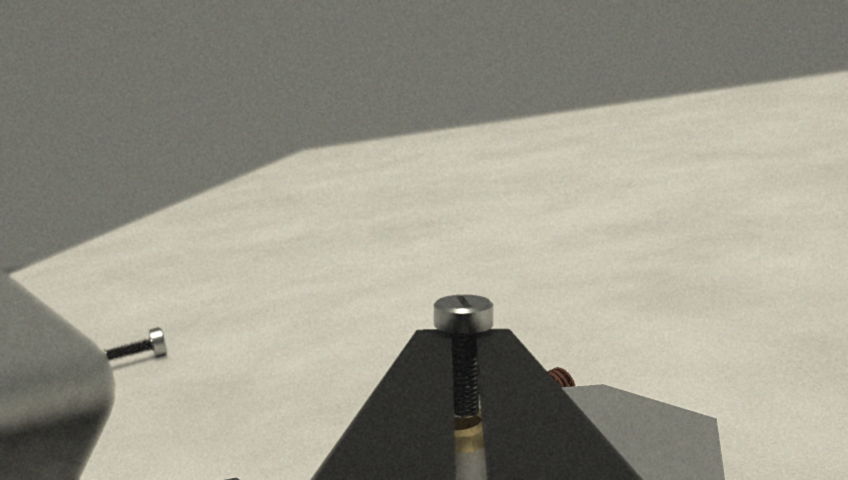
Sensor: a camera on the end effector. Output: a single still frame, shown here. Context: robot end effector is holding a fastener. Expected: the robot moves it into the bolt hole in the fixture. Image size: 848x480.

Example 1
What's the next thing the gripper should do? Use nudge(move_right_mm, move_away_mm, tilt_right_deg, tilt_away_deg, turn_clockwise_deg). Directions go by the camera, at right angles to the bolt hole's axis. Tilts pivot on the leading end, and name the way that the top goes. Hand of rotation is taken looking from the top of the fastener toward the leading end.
nudge(-0.7, -1.1, -9, 1, 0)
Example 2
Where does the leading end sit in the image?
(464, 412)
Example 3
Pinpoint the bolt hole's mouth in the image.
(462, 422)
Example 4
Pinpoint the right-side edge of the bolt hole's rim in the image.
(481, 419)
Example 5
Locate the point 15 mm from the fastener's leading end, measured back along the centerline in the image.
(463, 338)
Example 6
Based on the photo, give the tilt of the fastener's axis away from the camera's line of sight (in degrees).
68
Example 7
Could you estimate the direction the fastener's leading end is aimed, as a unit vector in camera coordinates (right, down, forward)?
[0.02, 0.98, 0.21]
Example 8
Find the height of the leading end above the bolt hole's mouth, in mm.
1.5
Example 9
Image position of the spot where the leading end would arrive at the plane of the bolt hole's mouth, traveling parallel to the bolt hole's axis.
(465, 419)
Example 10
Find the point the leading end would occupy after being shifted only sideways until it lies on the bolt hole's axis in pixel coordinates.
(461, 415)
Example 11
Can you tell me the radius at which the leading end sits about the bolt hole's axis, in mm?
1.3
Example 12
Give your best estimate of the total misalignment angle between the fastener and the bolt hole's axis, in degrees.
9
